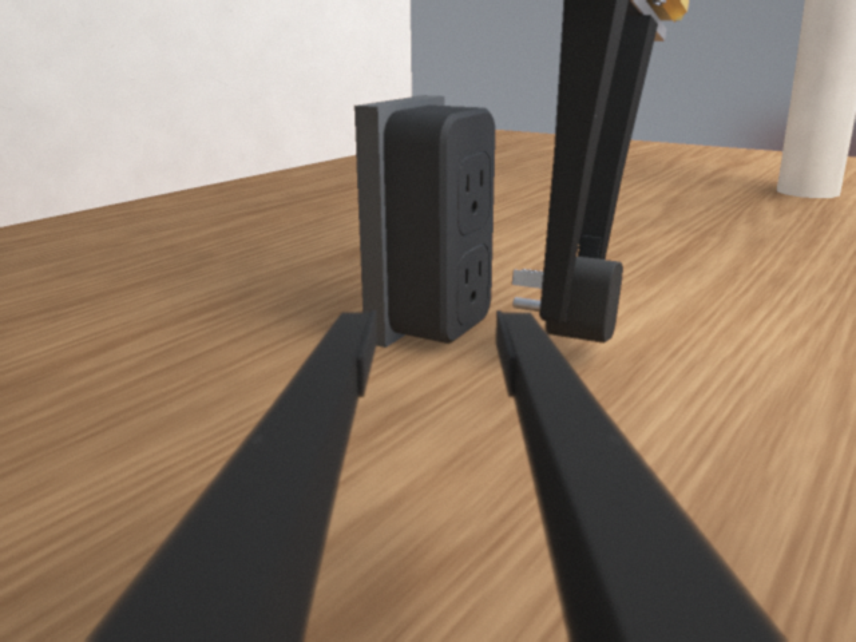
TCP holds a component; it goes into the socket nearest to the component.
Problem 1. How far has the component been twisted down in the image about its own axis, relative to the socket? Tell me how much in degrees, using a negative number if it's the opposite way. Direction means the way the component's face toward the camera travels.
-15

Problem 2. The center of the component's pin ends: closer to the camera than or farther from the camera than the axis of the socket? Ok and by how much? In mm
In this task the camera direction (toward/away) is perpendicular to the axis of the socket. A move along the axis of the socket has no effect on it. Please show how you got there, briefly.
Leading end at (515, 288), socket at (473, 284)
Gap along the axis ≈ 19.9 mm
Pushed straight in, it lands at (473, 281)
Its miss has a component of 0.9 px closer to the camera
Scale that way ≈ 0.97 px/mm
Offset = 0.9 / 0.97 = 0.9 mm
Answer: Closer, 0.9 mm

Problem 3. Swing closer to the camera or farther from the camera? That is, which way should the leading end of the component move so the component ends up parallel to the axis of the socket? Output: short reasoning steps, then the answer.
If it were straight, the component would be seen about 68° from end-on
It's seen about 74° from end-on
Its rear end leans 74 - 68 = 6° farther from the camera, so its leading end points closer to the camera
Answer: Farther

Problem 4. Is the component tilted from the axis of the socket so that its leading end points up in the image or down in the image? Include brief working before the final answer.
Leading end at (515, 288)
30 mm back along its center line: (586, 298)
If it were straight, that would be at (584, 300)
The difference has a component of 2.2 px up in the image
At about 2.48 px/mm, that's 2.2 / 2.48 = 0.9 mm
Its rear end leans asin(0.9 / 30) = 2° that way, so its leading end points down in the image
Answer: Down
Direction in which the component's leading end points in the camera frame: [-0.92, -0.15, 0.36]
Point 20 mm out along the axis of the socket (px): (516, 291)
